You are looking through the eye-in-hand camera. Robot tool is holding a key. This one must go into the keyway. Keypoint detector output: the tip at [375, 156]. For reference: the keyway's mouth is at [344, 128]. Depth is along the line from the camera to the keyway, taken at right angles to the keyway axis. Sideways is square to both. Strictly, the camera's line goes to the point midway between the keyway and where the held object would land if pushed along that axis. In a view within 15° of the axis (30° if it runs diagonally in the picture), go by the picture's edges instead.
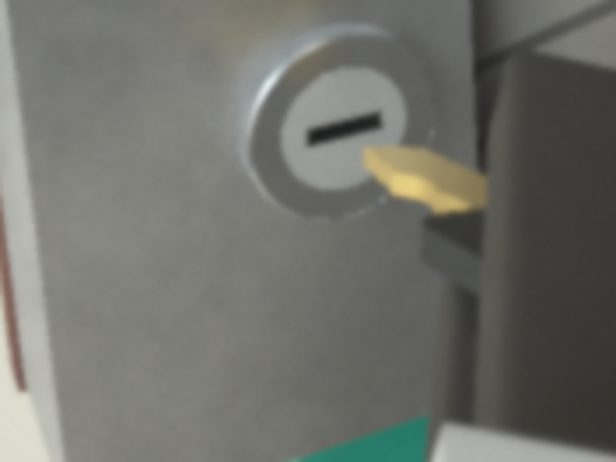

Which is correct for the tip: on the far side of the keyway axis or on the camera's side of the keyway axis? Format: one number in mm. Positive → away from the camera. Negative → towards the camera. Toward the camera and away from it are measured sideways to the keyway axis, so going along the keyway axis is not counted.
-2.6
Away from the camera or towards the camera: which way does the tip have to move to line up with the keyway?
Away
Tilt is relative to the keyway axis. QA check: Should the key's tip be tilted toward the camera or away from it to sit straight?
The tip should be tilted 7.5° toward the camera.
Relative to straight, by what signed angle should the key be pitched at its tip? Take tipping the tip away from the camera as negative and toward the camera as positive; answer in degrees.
+7.5°
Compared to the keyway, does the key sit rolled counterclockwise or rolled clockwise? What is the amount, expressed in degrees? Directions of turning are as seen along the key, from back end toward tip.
Clockwise, 12.1 degrees
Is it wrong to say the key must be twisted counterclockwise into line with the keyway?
No
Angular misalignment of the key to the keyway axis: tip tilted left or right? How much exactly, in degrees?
Left, 11.0 degrees
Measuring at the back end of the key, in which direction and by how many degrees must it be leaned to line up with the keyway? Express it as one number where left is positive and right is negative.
+11.0°
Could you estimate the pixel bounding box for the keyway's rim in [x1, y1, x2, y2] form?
[305, 109, 382, 148]
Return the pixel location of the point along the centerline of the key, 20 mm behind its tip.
[465, 201]
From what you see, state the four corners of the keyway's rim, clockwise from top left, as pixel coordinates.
[305, 128], [381, 109], [382, 128], [306, 148]
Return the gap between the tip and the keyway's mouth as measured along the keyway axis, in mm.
12.2 mm
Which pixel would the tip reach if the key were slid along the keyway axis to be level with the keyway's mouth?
[336, 109]
